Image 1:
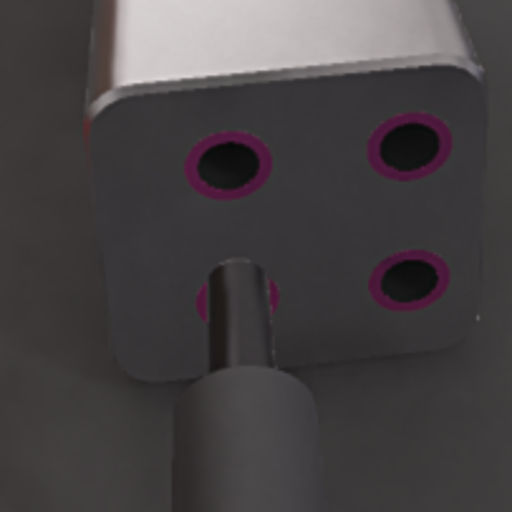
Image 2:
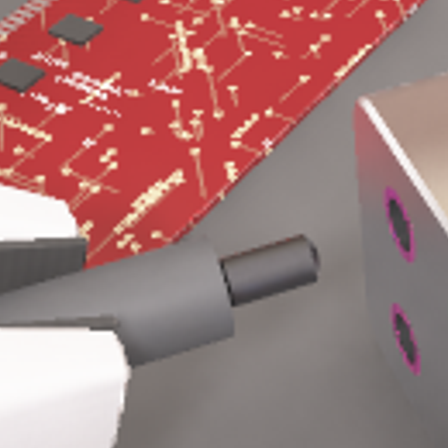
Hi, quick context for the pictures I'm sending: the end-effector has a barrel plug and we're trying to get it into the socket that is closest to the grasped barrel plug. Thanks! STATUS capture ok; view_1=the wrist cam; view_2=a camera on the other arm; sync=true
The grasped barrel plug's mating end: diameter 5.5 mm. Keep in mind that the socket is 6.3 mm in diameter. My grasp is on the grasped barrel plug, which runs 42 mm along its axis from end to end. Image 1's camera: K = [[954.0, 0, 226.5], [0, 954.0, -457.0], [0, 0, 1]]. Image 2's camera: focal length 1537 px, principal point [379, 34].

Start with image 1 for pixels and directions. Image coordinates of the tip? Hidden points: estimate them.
[237, 274]

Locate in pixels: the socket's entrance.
[228, 165]

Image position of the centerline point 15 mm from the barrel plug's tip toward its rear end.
[248, 479]

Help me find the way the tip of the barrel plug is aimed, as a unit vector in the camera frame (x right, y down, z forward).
[-0.04, -0.29, 0.96]

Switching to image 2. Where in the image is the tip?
[315, 256]

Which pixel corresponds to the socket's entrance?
[399, 224]

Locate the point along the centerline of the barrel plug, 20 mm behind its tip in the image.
[137, 310]

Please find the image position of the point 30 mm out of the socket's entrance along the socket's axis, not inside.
[138, 307]

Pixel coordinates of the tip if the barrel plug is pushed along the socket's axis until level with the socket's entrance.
[399, 229]

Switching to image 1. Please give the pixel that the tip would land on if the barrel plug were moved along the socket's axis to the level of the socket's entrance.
[228, 171]

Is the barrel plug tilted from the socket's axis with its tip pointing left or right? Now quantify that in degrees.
Right, 1°

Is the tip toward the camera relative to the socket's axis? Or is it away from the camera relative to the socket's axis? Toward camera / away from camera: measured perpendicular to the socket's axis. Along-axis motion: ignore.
Away

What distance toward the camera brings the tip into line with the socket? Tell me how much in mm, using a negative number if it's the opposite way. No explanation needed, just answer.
0.7

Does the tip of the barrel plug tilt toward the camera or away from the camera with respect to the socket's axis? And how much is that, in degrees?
0°
